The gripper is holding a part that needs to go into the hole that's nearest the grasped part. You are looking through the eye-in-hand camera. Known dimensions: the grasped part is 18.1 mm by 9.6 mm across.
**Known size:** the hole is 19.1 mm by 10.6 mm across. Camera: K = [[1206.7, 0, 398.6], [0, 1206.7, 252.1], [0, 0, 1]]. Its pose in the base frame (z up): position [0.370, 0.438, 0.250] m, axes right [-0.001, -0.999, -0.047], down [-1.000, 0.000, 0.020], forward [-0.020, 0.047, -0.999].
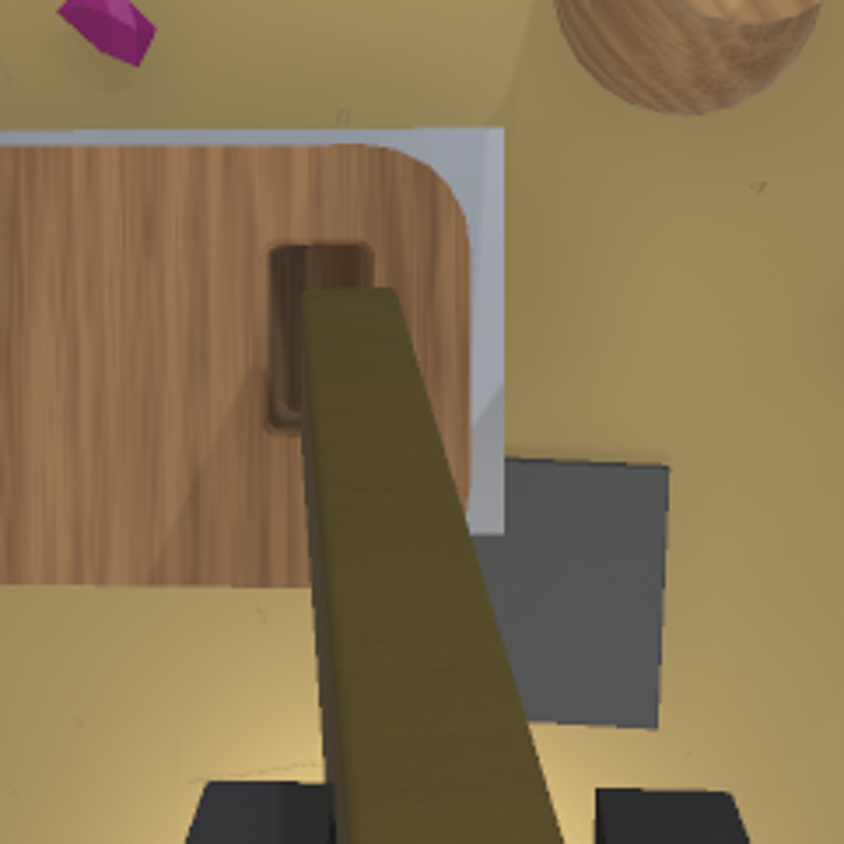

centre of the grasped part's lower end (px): (348, 374)
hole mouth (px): (317, 338)
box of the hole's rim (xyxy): [266, 245, 368, 430]
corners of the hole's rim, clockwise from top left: (266, 245), (368, 245), (368, 430), (266, 430)
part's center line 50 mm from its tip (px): (405, 716)
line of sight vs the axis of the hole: 8.4°
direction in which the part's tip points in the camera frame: [-0.11, -0.32, 0.94]
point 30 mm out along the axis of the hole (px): (273, 372)
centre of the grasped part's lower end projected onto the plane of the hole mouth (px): (352, 369)
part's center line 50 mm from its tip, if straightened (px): (272, 478)
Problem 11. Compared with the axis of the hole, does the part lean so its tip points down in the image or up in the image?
up
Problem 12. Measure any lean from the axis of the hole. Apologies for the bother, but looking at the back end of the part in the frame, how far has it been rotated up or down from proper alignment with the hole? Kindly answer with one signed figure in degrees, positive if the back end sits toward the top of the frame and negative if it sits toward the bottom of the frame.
-17.5°
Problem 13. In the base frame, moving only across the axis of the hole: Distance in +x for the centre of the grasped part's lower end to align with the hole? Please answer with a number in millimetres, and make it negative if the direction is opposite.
3.2
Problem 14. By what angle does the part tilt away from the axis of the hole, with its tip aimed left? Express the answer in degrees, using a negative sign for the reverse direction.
8.8
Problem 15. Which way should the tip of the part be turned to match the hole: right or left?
Right
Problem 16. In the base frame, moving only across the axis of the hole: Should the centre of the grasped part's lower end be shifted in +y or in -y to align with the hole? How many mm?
+y, 3.6 mm
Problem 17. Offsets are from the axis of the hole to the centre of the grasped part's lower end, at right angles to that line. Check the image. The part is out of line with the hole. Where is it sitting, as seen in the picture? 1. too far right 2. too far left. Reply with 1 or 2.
1
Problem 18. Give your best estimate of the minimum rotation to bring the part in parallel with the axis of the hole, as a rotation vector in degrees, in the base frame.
[-9, 18, 0]
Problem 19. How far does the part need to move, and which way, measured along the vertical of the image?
3.2 mm toward the top
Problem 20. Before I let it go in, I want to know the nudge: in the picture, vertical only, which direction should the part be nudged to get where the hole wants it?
Up
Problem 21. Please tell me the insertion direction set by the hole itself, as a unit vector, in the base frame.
[0.00, 0.00, -1.00]
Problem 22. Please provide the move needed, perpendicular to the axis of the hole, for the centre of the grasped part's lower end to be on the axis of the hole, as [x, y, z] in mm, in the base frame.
[3.2, 3.6, 0.0]
